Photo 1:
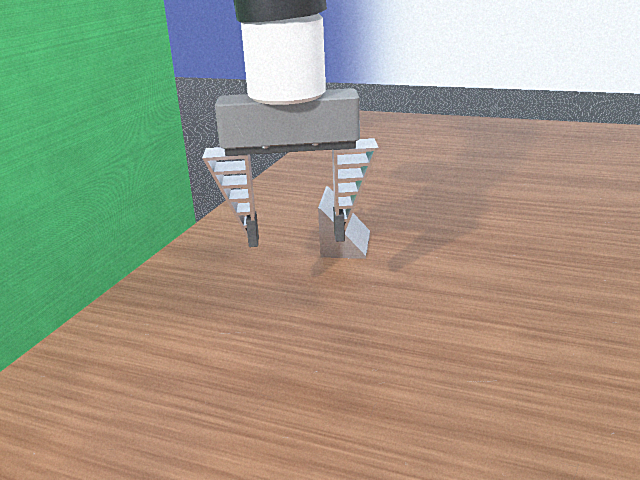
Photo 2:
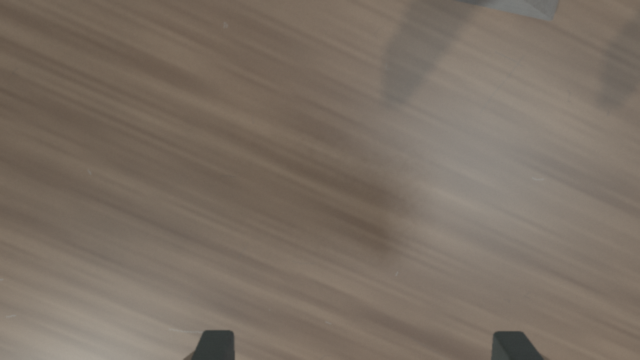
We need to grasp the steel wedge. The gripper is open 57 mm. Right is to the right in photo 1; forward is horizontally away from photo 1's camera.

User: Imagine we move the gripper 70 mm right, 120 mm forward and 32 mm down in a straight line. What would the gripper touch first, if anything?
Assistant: The steel wedge
